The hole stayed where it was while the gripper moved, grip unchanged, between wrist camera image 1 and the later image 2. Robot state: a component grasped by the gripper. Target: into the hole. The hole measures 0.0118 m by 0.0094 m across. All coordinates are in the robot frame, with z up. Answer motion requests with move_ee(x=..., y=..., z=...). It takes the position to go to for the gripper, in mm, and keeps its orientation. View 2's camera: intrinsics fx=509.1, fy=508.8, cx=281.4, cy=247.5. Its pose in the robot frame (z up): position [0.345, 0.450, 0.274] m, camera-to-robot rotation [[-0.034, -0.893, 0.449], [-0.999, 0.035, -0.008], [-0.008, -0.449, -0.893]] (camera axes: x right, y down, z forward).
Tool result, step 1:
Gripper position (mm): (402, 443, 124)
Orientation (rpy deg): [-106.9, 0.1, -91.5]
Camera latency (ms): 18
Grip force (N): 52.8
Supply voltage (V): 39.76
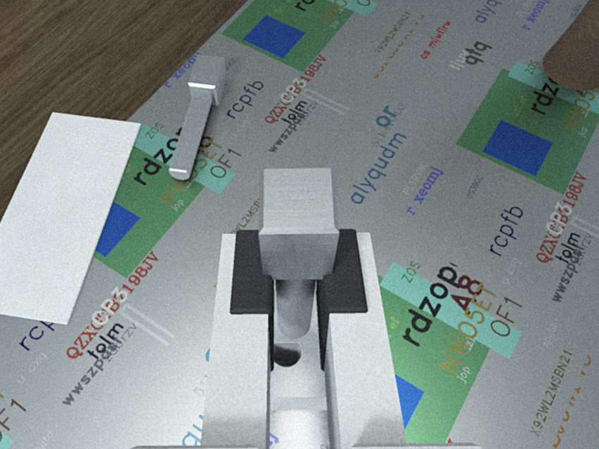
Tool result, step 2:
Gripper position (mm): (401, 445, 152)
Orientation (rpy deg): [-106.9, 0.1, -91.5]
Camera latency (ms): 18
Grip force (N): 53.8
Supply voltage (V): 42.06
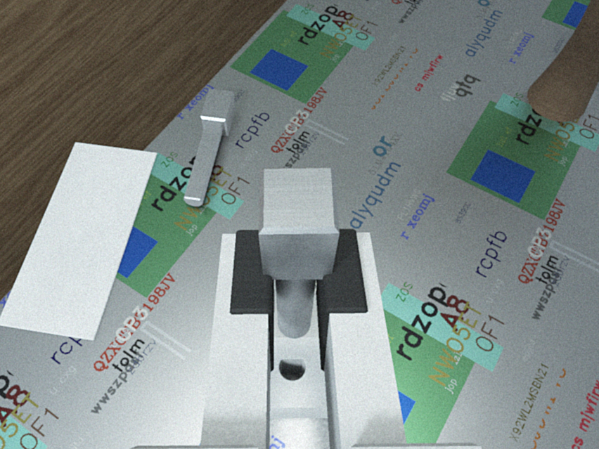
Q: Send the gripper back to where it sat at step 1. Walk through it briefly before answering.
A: Now at (401, 445, 152)
Move by (1, -2, -28)
x: 401 + 1 = 402
y: 445 - 2 = 443
z: 152 - 28 = 124
Answer: move_ee(x=402, y=443, z=124)

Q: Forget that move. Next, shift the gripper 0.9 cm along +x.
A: move_ee(x=410, y=445, z=152)
